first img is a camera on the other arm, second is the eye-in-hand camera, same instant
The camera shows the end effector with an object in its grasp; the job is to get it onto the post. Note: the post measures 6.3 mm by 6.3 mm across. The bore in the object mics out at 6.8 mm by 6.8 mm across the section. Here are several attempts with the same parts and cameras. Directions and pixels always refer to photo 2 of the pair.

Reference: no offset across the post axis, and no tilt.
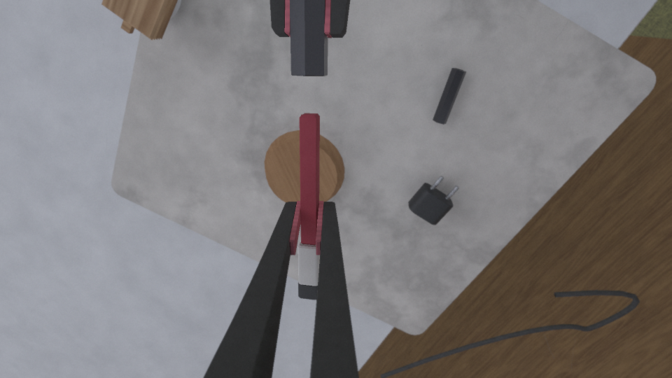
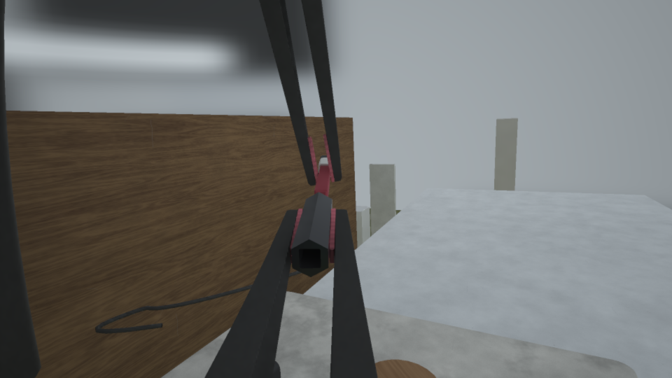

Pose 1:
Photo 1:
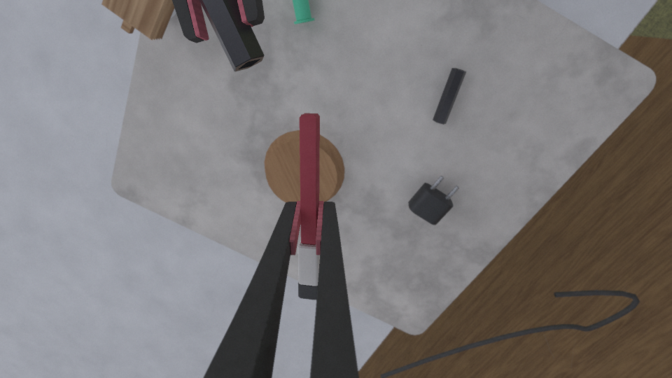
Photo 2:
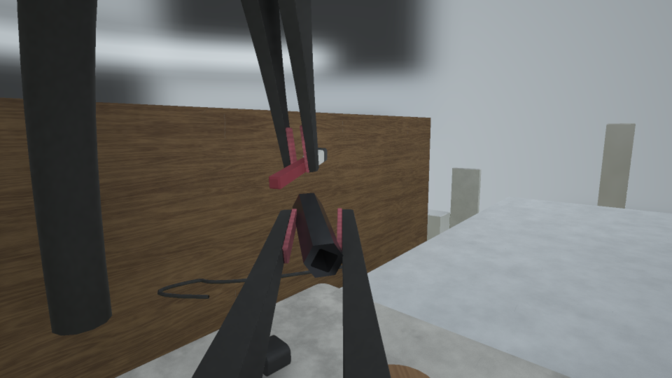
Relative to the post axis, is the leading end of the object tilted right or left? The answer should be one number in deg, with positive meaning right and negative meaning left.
-26.3

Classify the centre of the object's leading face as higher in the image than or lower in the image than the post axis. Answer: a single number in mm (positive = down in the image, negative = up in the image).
4
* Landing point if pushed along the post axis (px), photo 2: (318, 194)
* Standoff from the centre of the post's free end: 16 mm

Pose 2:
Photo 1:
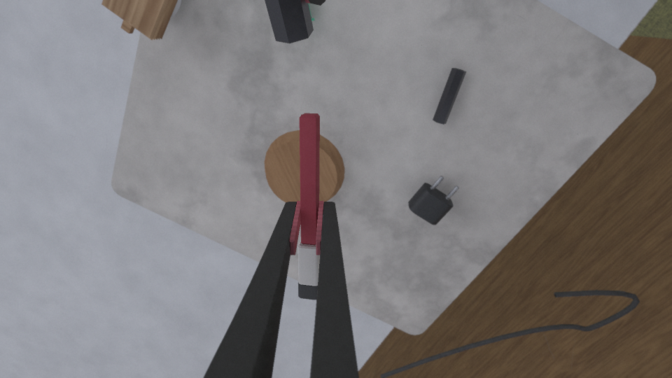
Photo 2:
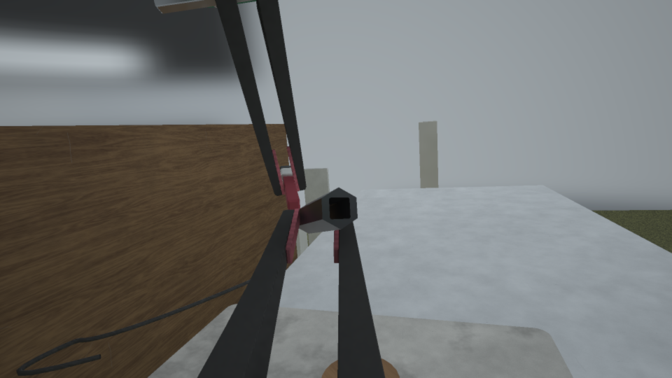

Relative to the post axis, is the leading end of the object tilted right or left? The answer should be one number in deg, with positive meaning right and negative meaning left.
-11.4

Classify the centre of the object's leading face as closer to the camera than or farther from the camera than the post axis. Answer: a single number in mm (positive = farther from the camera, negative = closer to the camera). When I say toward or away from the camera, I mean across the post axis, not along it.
-1
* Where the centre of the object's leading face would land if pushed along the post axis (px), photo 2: (302, 200)
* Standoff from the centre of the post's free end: 26 mm

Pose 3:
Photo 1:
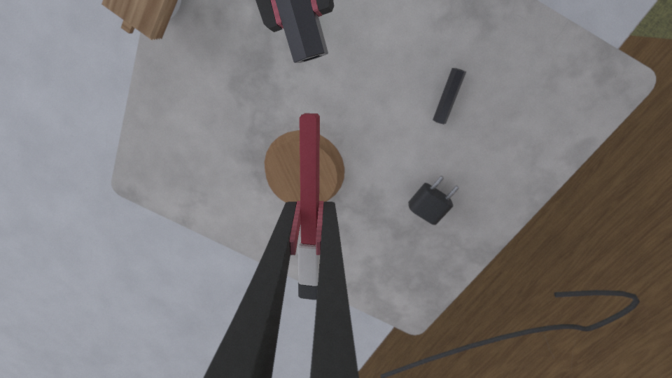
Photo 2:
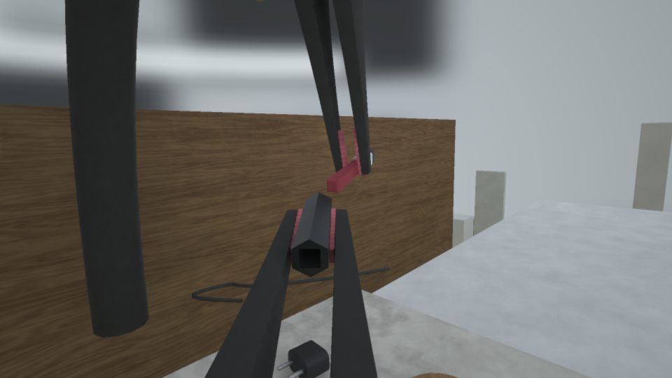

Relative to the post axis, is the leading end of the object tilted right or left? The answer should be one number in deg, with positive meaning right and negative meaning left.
-17.5

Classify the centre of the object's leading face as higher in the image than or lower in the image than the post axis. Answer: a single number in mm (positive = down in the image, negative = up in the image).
4
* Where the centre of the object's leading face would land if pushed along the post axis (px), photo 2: (332, 193)
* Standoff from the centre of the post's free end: 19 mm
